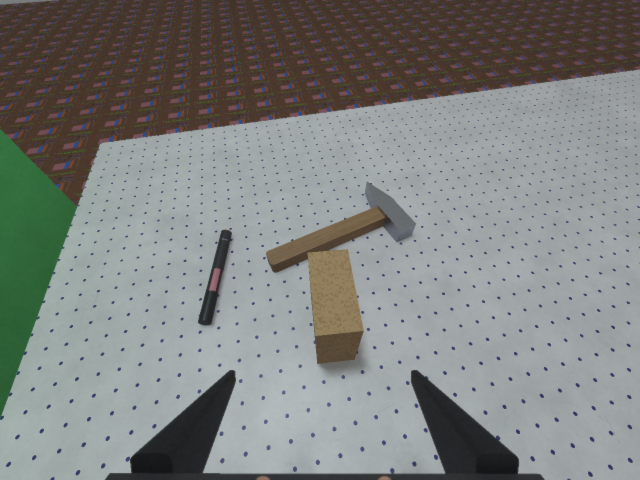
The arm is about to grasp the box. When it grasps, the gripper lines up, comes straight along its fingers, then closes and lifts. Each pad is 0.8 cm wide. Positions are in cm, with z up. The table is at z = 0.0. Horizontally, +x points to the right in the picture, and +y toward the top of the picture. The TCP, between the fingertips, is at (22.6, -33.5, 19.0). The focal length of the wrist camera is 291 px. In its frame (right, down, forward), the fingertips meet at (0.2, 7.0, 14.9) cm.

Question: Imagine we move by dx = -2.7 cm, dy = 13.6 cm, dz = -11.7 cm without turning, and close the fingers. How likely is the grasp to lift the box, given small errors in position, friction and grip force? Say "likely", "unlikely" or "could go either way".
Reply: unlikely
